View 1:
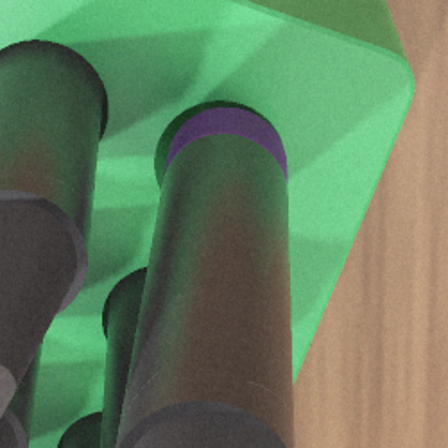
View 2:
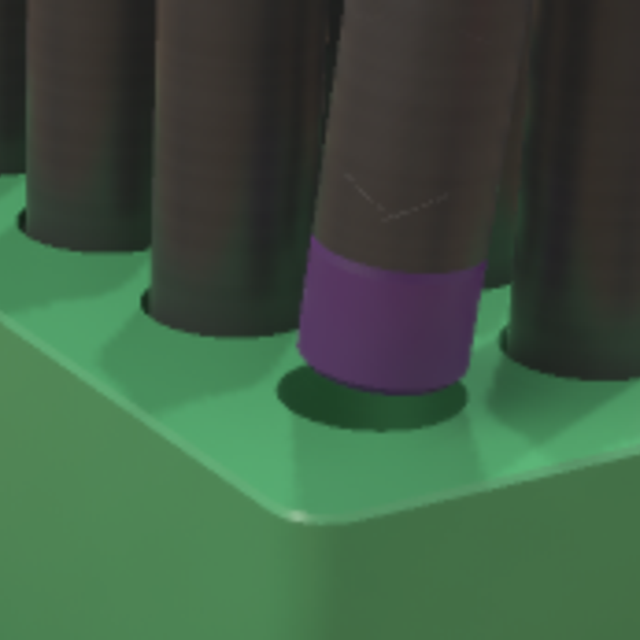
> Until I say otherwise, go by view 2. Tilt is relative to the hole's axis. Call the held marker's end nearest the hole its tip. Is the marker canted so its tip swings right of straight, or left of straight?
Left
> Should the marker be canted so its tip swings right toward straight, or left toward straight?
Right
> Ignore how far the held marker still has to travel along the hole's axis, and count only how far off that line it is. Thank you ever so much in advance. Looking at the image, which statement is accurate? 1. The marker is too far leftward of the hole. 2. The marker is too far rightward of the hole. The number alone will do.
2
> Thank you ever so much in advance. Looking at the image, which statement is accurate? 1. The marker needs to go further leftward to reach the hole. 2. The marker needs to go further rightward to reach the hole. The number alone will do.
1
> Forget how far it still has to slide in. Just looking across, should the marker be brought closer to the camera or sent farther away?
farther away
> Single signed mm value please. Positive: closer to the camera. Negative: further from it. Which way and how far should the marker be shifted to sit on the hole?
-1
